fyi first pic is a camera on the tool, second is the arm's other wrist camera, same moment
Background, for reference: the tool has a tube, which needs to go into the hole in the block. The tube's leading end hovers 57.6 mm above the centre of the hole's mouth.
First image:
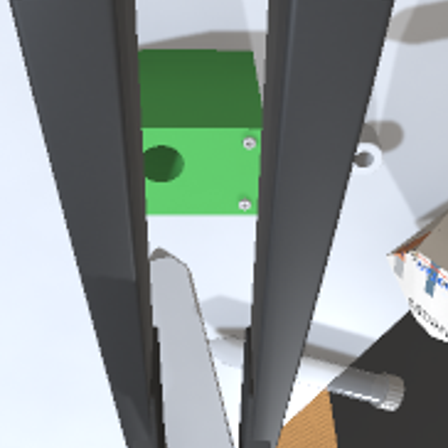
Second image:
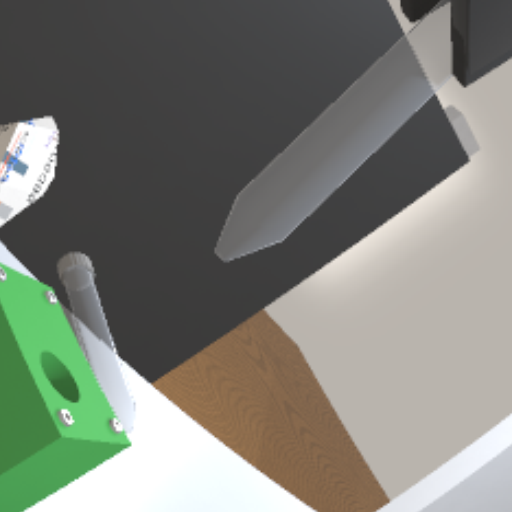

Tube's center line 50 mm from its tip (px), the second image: (364, 117)
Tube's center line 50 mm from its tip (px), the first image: (181, 363)
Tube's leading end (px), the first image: (158, 253)
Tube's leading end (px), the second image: (220, 256)
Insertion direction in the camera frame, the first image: [-0.03, -0.81, 0.59]
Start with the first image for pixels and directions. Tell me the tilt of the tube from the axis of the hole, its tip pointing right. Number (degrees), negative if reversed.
-6.5
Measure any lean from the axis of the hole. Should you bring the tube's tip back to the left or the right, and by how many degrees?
The right, 6.5°
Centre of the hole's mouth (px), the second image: (60, 376)
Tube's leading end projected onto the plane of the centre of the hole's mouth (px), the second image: (44, 374)
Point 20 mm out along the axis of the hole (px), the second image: (116, 339)
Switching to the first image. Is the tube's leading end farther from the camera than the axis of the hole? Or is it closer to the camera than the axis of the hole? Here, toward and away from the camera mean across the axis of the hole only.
Closer
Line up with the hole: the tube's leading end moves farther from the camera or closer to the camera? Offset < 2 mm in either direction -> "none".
Farther
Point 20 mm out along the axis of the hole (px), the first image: (161, 198)
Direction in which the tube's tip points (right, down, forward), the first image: [-0.15, -0.72, 0.68]
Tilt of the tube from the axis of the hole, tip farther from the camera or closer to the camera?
Farther
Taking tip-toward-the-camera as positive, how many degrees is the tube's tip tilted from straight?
-7.2 degrees
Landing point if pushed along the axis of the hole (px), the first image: (159, 144)
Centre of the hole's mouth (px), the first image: (161, 164)
